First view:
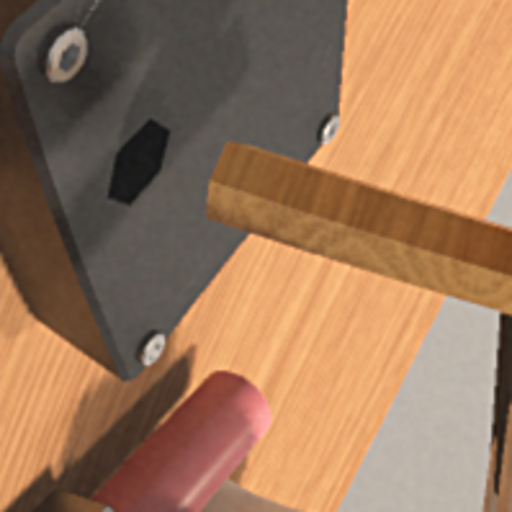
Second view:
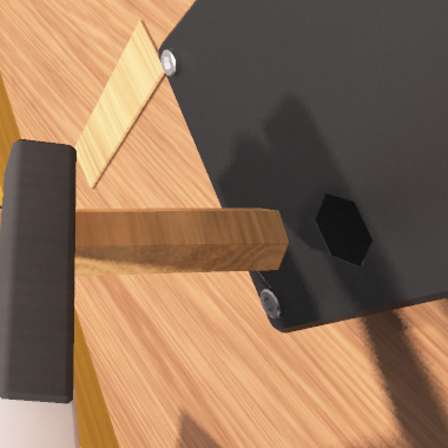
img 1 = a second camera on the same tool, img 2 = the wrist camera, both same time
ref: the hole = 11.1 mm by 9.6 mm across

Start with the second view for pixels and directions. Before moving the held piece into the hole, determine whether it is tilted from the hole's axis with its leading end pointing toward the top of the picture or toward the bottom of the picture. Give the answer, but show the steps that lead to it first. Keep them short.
Leading end at (268, 238)
20 mm back along its center line: (139, 240)
If it were straight, that would be at (146, 278)
The difference has a component of 38.2 px toward the top of the picture
At about 7.57 px/mm, that's 38.2 / 7.57 = 5.0 mm
Its tail end leans asin(5.0 / 20) = 14° that way, so its leading end points toward the bottom of the picture
Answer: Down
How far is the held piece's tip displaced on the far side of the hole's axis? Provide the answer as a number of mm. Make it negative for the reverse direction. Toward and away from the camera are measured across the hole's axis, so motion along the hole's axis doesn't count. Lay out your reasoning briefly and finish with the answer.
The second view: leading end at (268, 238), hole at (341, 229)
The first view: leading end at (221, 179), hole at (139, 163)
Let g be the gap along the axis, d the offset away from the second view's camera, and s the offset downward in the second view
s ≈ -2.1 mm
In the second view it looks 9.6 mm out along the axis: 0.79 g + 0.62 d + 0.01 s = 9.6
In the first view it looks 8.4 mm out along the axis: 0.88 g - 0.41 d - 0.24 s = 8.4
Solving: g = 10.2 mm, d = 2.6 mm
Answer: 2.6
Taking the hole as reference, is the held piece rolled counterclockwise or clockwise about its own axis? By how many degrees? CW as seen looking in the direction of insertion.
9 degrees counterclockwise
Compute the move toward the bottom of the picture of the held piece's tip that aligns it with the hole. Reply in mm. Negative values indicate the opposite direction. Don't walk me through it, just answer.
2.1
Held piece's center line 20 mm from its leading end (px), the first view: (401, 236)
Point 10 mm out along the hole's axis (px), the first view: (209, 206)
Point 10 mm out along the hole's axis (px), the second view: (285, 249)
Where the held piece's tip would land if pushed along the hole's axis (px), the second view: (325, 219)
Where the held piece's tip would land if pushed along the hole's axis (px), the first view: (149, 136)
